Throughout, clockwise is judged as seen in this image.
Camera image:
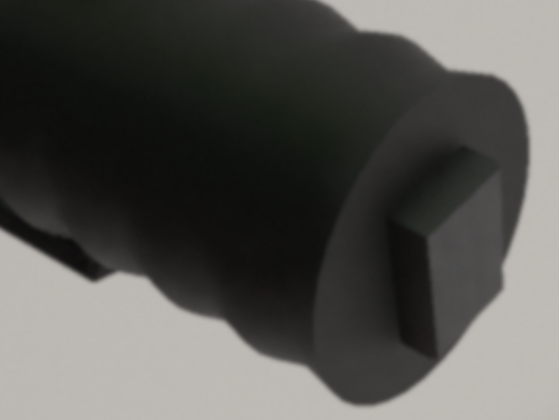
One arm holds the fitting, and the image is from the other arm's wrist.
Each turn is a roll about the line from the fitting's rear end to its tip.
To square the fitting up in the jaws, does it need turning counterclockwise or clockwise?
clockwise
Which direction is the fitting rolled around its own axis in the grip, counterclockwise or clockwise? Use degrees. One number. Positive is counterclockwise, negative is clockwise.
17
